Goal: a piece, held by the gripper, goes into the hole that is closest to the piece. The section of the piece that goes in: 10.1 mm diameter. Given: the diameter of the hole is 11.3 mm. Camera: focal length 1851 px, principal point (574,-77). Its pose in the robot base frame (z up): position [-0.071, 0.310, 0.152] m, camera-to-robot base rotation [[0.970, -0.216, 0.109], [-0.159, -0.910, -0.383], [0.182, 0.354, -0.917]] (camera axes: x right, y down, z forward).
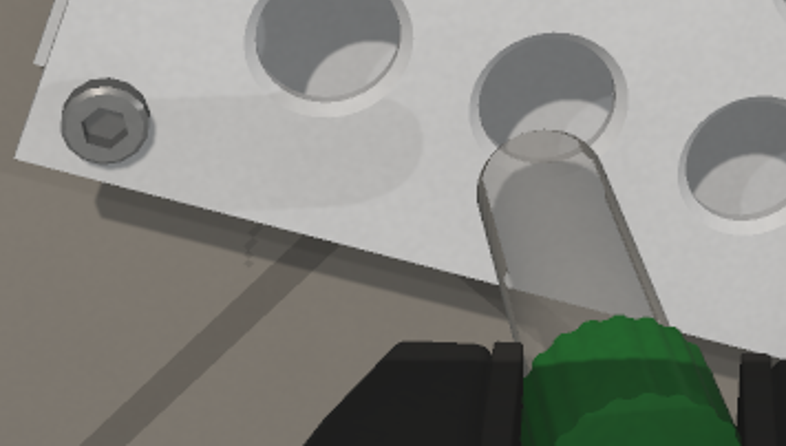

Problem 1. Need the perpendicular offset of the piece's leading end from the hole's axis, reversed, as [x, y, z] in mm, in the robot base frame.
[2.5, 2.4, 0.0]
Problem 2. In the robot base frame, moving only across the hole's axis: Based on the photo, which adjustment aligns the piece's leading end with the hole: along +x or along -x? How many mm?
+x, 2.5 mm
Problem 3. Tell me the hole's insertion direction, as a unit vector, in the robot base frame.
[0.00, 0.00, -1.00]
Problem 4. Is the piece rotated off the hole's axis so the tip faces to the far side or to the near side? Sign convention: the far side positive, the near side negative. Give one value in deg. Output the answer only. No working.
3
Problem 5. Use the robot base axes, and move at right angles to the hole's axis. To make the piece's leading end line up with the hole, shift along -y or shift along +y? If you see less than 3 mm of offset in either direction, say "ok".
ok
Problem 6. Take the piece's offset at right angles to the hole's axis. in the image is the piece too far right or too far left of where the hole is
too far left
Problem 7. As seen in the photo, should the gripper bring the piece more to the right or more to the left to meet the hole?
It should bring it more to the right.
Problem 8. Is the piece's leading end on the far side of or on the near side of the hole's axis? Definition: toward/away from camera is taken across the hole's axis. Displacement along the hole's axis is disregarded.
far side
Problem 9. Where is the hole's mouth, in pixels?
(549,106)
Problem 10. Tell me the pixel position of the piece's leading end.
(539,183)
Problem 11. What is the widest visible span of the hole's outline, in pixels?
140 px
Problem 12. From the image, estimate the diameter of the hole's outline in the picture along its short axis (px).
123 px
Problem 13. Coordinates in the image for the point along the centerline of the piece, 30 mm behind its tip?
(612,397)
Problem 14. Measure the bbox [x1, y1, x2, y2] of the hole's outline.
[480, 43, 617, 168]
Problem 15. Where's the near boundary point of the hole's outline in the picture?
(528,47)
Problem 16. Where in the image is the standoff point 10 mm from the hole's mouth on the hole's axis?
(571,165)
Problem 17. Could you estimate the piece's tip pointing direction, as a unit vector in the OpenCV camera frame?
[-0.17, -0.31, 0.93]
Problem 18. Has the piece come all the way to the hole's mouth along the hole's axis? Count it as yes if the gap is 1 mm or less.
no
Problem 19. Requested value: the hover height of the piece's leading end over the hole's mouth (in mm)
7.6 mm
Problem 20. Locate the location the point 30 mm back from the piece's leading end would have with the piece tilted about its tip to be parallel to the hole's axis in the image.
(618,415)
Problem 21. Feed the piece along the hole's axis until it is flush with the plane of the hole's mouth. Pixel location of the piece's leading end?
(524,138)
